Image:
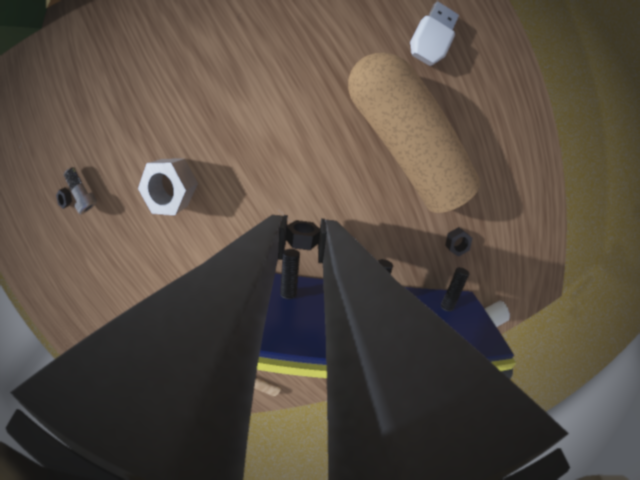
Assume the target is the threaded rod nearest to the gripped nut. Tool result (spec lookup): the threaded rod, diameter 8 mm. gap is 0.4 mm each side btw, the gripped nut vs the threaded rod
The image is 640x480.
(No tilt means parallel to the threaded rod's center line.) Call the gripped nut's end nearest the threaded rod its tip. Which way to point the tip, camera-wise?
Toward the camera.
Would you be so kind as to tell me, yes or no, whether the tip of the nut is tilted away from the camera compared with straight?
Yes
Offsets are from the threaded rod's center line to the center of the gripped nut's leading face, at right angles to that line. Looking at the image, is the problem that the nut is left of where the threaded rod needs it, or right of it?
It's right of it.
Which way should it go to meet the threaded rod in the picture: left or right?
Left
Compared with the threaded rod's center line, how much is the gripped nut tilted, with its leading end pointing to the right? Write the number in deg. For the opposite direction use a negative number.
-1.7
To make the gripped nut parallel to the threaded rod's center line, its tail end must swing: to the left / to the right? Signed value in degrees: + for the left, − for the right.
1.7
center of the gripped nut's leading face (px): (302, 241)
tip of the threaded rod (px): (291, 252)
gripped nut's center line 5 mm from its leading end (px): (303, 231)
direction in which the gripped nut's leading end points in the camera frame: [-0.15, 0.86, 0.49]
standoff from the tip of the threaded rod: 6 mm
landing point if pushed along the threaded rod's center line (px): (300, 253)
